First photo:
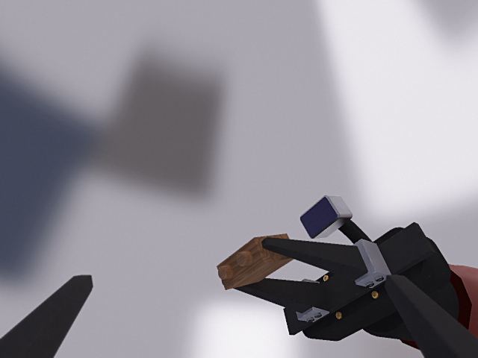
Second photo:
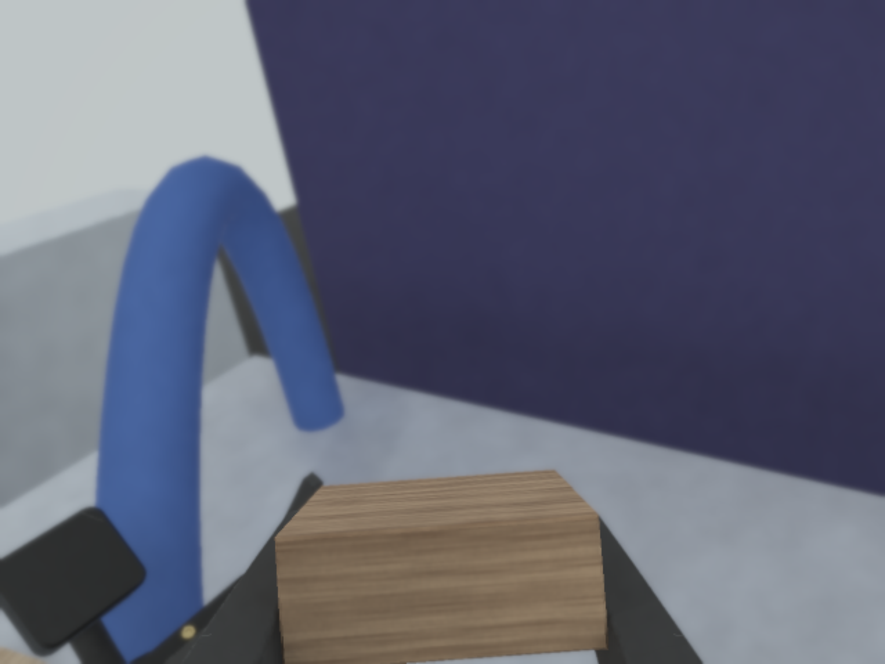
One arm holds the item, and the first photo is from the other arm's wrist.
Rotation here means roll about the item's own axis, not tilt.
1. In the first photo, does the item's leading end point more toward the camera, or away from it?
Toward

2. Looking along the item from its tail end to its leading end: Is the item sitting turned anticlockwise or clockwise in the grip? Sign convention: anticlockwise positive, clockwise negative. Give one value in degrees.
4

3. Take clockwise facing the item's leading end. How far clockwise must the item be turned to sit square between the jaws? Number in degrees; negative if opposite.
-4
